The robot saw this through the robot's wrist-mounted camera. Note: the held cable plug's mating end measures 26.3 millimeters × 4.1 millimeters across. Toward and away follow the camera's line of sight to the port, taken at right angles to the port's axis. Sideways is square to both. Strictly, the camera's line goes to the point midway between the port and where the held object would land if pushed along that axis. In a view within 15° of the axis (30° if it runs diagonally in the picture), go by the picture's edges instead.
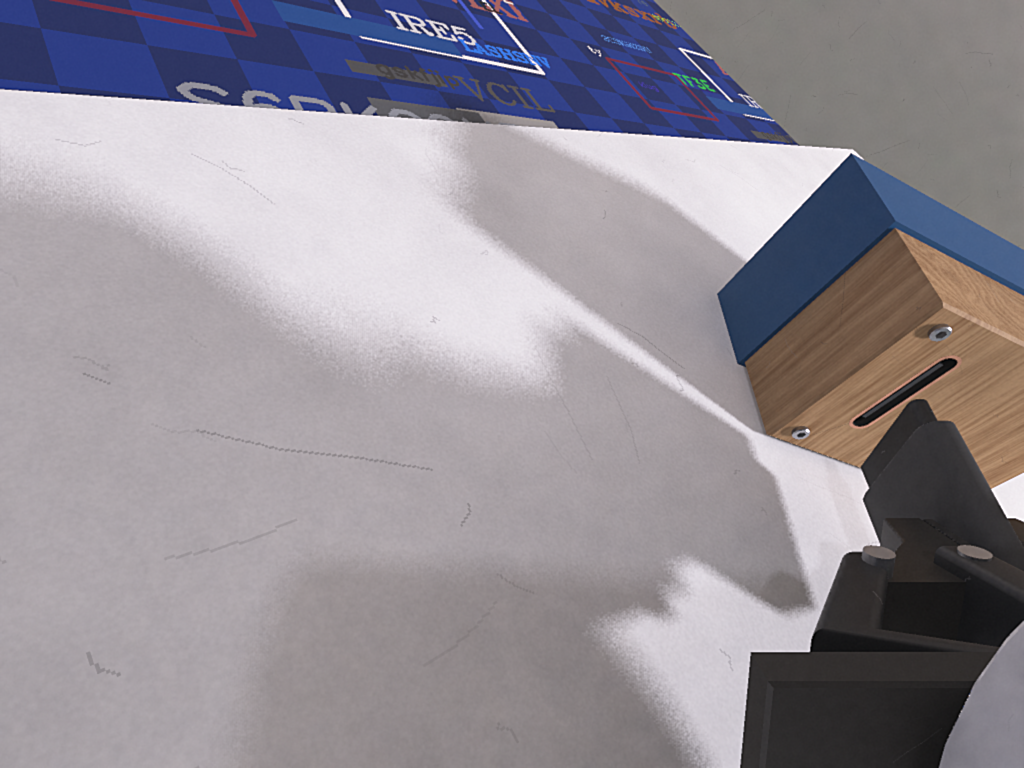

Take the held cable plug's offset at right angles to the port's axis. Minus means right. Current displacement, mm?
5.5 mm
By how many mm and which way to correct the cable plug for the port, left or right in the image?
5.5 mm right
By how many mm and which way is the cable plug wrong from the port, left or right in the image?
5.5 mm left
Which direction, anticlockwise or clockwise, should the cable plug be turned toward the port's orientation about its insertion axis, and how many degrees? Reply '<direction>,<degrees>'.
clockwise,25
